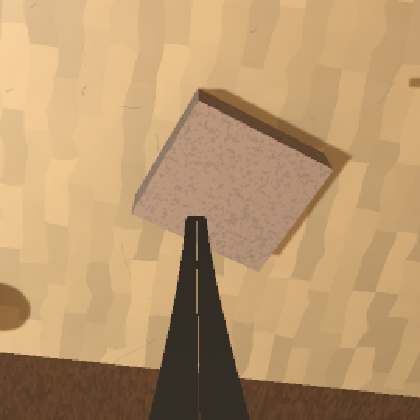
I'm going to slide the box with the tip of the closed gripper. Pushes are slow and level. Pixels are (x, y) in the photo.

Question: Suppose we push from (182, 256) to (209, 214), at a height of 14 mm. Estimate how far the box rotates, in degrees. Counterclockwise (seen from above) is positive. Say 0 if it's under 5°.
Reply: 0

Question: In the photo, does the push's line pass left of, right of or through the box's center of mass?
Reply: Through it

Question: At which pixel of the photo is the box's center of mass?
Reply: (229, 183)

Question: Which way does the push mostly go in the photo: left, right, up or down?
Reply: up
